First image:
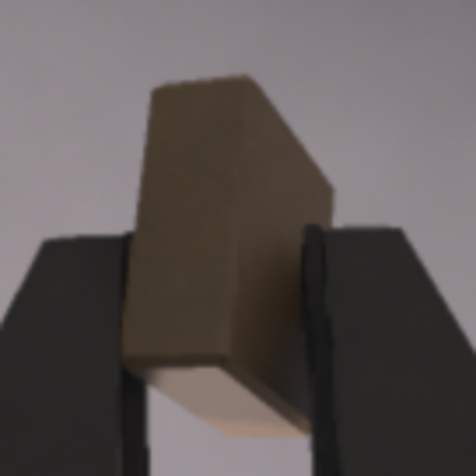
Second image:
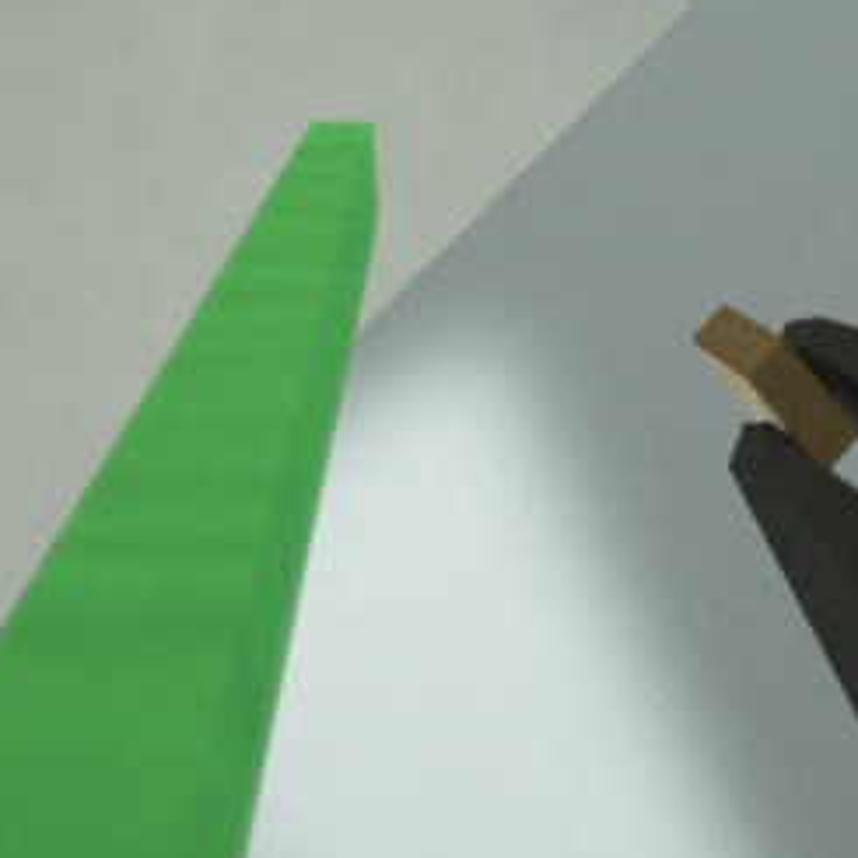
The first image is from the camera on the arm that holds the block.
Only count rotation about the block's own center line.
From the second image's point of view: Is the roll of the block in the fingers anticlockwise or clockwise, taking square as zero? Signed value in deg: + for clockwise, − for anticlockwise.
21.5
